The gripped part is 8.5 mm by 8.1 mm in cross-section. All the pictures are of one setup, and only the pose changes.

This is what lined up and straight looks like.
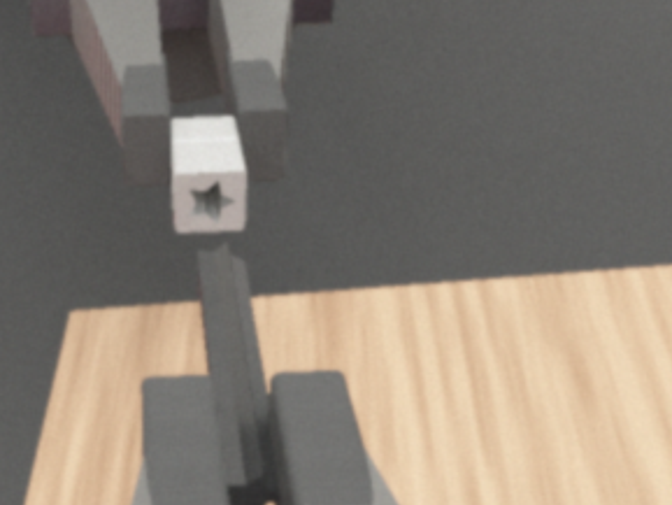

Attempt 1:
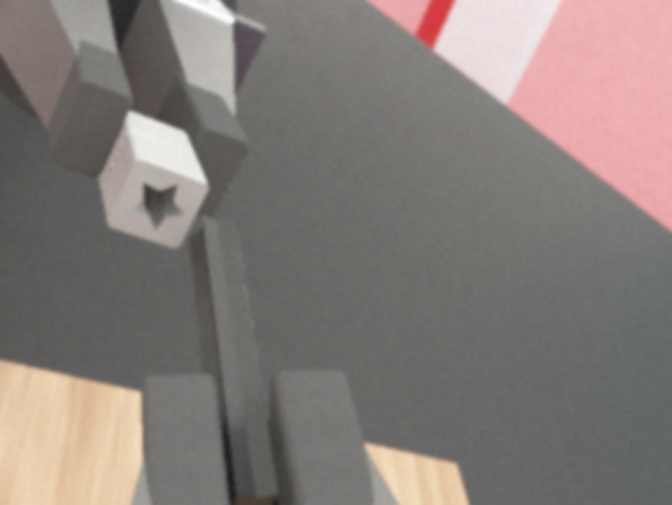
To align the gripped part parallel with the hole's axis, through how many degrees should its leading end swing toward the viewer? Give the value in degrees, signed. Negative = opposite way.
-12
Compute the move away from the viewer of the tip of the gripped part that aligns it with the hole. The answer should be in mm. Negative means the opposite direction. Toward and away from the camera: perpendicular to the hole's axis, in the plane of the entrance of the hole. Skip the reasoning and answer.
-7.0
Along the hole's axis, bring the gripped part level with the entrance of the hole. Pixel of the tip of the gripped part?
(212, 225)
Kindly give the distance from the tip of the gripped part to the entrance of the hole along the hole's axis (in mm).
2.6

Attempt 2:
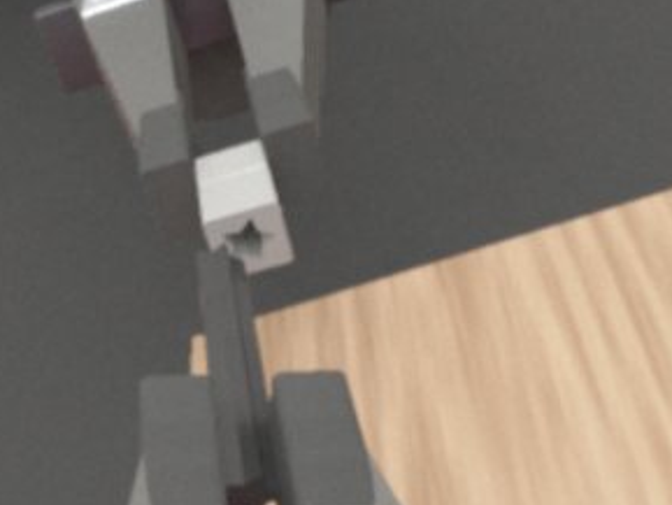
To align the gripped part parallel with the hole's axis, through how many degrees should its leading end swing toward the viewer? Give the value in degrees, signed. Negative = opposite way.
0
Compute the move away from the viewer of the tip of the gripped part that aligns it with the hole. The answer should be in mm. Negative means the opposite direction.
0.0
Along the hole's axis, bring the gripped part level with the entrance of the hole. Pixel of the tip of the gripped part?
(216, 248)
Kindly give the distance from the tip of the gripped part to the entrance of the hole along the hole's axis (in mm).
4.4

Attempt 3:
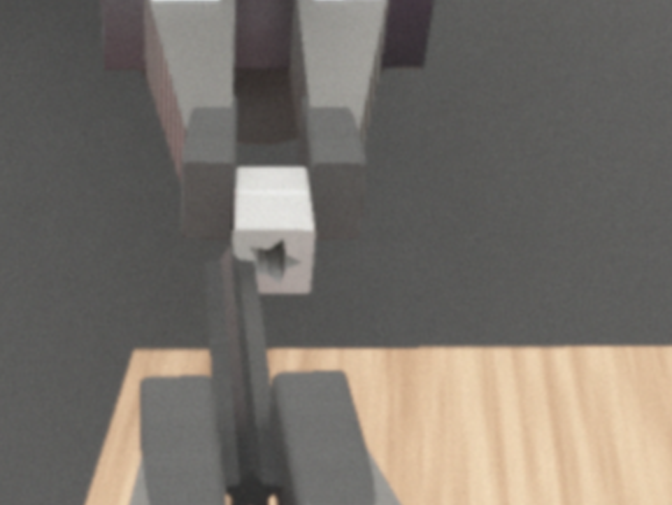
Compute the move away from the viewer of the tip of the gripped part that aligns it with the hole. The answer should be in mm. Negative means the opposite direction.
-1.0
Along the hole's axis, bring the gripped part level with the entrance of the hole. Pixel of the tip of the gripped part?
(229, 267)
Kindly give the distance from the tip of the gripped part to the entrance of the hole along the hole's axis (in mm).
0.4

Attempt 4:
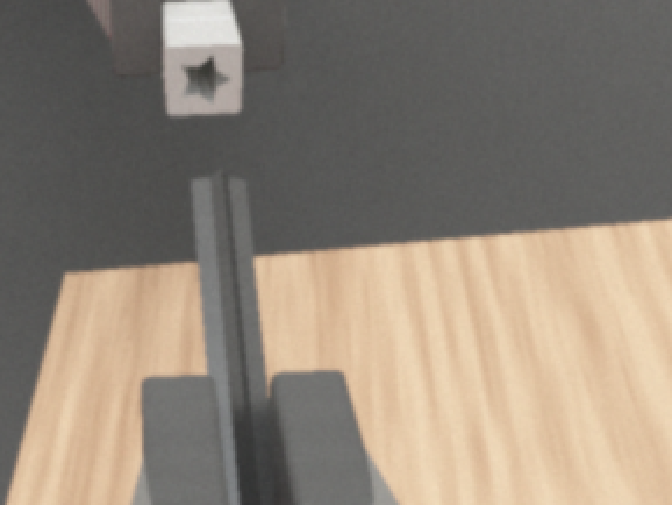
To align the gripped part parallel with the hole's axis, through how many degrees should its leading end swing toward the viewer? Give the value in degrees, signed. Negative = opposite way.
-27
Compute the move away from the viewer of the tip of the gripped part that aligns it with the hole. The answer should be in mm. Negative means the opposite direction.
-5.2
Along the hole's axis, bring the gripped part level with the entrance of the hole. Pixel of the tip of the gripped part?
(205, 107)
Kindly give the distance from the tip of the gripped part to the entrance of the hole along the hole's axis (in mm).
28.4

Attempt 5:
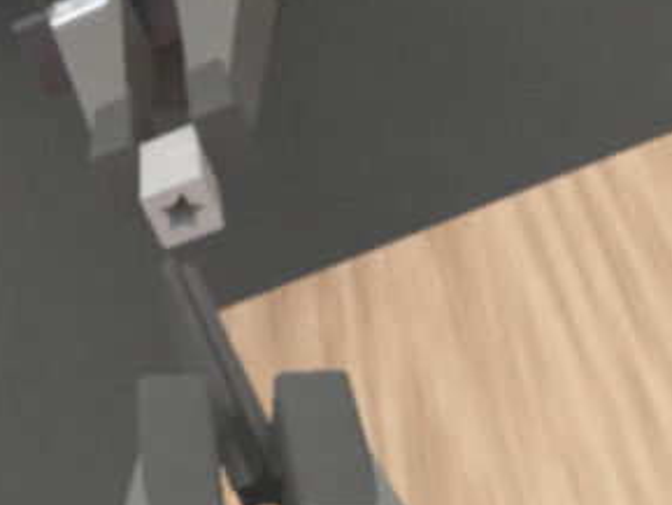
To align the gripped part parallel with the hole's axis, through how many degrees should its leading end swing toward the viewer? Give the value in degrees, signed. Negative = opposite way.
2
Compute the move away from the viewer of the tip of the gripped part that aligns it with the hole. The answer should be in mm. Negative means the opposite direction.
5.6
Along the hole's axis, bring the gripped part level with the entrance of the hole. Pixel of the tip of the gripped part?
(165, 190)
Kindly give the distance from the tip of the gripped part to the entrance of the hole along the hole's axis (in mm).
29.4

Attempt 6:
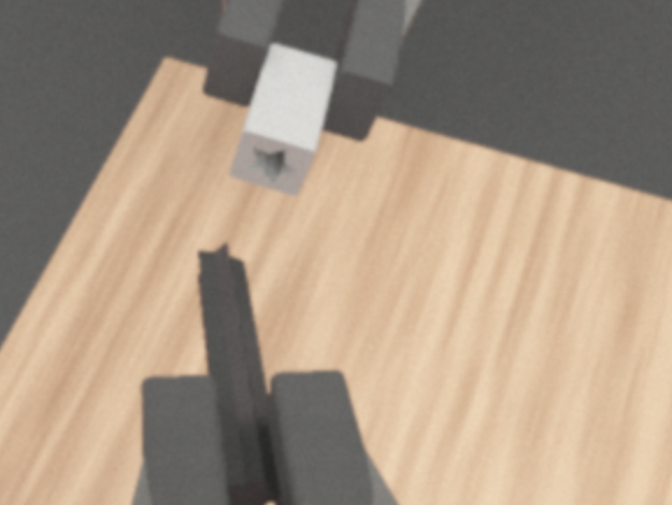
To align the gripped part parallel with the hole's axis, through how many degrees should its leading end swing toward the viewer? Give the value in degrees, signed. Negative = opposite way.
22
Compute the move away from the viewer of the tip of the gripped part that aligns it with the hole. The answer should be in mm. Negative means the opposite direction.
-3.5
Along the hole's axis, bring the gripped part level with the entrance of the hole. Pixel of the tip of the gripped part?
(246, 171)
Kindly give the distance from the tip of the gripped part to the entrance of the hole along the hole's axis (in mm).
21.3

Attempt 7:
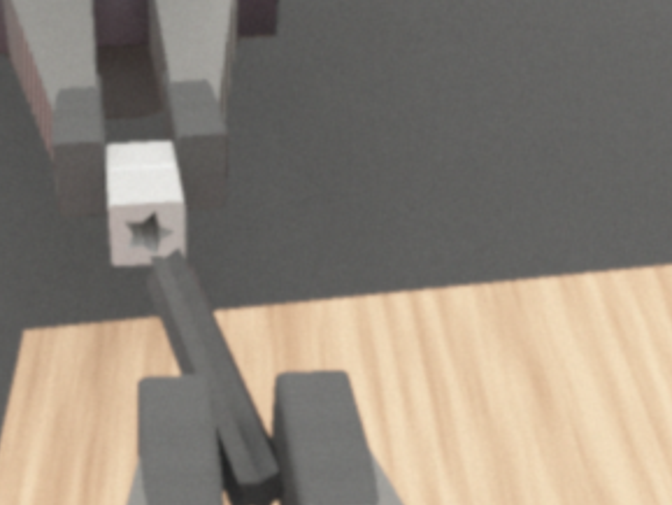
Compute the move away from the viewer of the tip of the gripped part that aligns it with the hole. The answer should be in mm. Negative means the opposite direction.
-1.3
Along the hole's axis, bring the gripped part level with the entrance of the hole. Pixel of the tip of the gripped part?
(164, 238)
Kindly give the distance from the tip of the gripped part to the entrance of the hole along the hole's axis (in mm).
9.6
